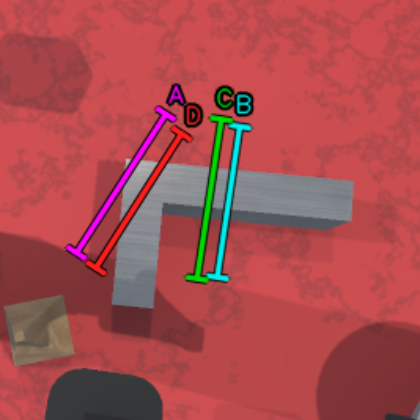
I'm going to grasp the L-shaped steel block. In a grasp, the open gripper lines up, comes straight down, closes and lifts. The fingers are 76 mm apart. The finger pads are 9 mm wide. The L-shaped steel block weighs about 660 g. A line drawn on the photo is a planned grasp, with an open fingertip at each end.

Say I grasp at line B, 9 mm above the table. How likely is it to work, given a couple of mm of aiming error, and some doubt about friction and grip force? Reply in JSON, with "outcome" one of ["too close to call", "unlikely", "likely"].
{"outcome": "likely"}
